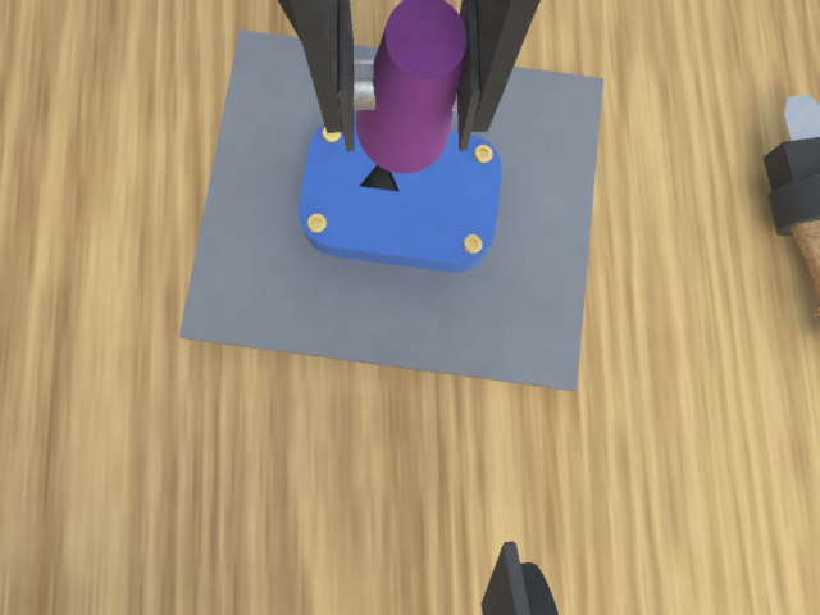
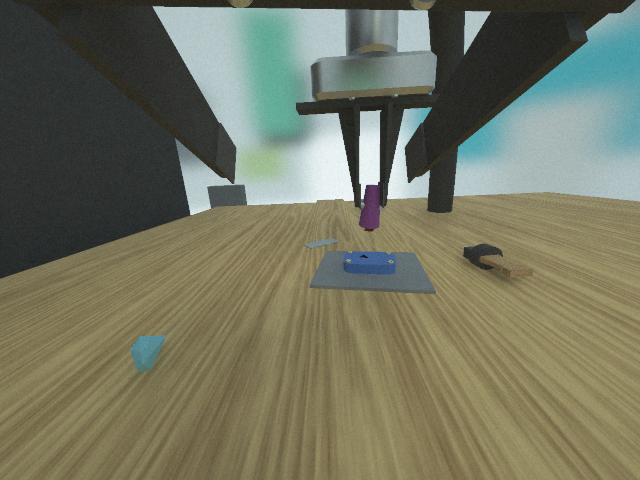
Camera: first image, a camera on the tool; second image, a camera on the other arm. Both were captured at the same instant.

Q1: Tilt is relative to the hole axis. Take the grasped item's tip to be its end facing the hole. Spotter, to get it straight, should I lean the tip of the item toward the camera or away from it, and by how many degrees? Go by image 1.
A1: Toward the camera, 4.9°
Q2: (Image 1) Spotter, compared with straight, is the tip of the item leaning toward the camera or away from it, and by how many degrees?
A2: Away from the camera, 4.9°
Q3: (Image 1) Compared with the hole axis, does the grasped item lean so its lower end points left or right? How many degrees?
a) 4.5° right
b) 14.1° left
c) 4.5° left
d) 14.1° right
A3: c
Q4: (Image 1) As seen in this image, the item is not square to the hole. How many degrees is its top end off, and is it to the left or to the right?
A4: 4.5 degrees, to the right
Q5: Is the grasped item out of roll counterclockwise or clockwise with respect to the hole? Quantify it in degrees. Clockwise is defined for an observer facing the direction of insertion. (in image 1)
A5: Counterclockwise, 8.6°
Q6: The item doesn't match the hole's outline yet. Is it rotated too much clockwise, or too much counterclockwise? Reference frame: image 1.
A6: It's rotated too much counterclockwise.
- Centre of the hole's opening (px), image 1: (380, 177)
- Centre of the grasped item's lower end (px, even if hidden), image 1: (400, 133)
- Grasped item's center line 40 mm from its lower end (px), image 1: (422, 50)
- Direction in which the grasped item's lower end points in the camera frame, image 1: [-0.10, 0.10, 0.99]
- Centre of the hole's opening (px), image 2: (363, 256)
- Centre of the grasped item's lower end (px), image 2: (368, 230)
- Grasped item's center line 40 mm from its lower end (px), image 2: (372, 190)
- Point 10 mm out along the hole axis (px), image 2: (363, 247)
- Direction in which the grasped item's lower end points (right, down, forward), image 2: [-0.03, 0.93, 0.35]
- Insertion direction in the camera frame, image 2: [0.05, 0.96, 0.27]
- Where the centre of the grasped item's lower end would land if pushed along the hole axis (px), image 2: (368, 256)
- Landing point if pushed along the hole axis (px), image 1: (399, 179)
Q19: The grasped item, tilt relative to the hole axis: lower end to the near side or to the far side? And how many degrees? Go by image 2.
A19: Far side, 4.3°
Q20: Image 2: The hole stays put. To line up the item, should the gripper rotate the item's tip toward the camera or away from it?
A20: Rotate the tip 4.3° toward the camera.
